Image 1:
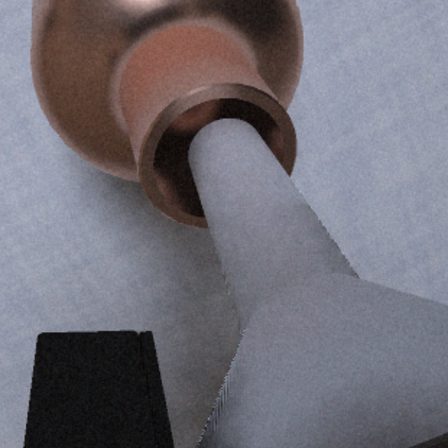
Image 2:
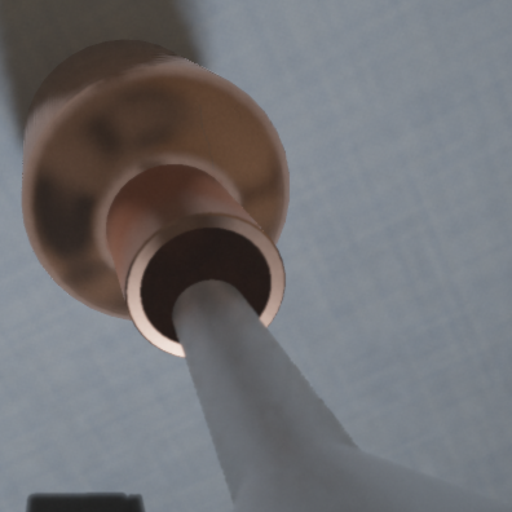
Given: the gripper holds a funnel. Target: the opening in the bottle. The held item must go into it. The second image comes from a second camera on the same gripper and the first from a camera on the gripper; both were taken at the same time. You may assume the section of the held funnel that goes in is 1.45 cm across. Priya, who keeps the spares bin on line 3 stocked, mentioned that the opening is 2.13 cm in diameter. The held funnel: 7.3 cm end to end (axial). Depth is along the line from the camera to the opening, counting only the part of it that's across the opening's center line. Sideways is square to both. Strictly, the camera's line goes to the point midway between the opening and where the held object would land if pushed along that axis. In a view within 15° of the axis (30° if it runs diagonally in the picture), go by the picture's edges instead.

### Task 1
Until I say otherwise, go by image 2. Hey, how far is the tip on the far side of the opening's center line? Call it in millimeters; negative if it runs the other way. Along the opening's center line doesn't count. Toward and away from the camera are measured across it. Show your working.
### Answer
Image 2: tip at (209, 313), opening at (205, 289)
Image 1: tip at (225, 152), opening at (220, 160)
Let g be the gap along the axis, d the offset away from image 2's camera, and s the offset to the right in image 2
s ≈ -1.3 mm
In image 2 it looks 3.6 mm out along the axis: 0.48 g + 0.88 d + 0.01 s = 3.6
In image 1 it looks -0.7 mm out along the axis: 0.51 g - 0.86 d + 0.03 s = -0.7
Solving: g = 2.9 mm, d = 2.5 mm
So: 2.5
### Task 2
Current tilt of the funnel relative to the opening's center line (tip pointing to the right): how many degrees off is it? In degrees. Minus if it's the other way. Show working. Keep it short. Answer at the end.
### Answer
Tip at (209, 313)
30 mm back along its center line: (271, 430)
If it were straight, that would be at (271, 430)
The difference has a component of 0.2 px to the left
At about 8.64 px/mm, that's 0.2 / 8.64 = 0.0 mm
Its tail end leans asin(0.0 / 30) = 0° that way
So: 0
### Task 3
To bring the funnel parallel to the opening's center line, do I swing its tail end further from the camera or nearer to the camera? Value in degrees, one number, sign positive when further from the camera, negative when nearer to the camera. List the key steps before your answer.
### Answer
If it were straight, the funnel would be seen about 30° from end-on
It's seen about 30° from end-on
Its tail end leans 30 - 30 = 0°
So: 0
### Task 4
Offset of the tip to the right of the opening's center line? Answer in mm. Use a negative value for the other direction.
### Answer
-1.3
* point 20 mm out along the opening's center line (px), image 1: (251, 228)
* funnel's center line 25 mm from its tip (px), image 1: (269, 243)
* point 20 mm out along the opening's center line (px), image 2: (241, 352)
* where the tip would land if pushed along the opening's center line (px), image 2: (204, 305)
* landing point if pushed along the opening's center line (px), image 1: (221, 144)
